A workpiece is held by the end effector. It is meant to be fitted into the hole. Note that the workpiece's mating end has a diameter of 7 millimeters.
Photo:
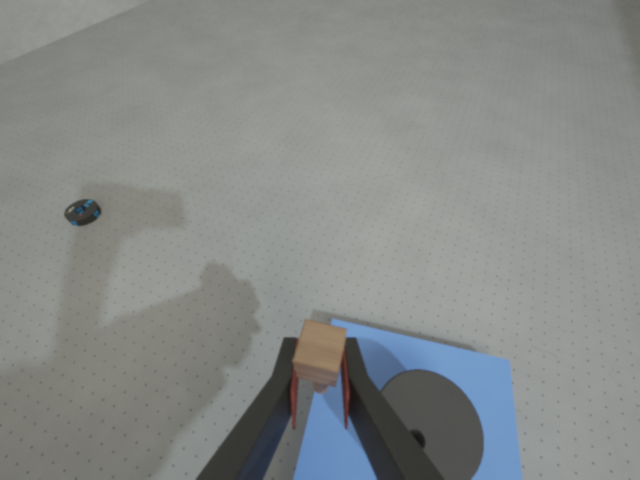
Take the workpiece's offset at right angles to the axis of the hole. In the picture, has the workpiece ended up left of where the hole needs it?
Yes
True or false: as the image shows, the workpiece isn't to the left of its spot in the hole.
False
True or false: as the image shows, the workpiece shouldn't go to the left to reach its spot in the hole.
True
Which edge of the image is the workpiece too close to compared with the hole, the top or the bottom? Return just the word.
top
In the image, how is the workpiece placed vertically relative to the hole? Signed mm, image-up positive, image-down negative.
+20 mm
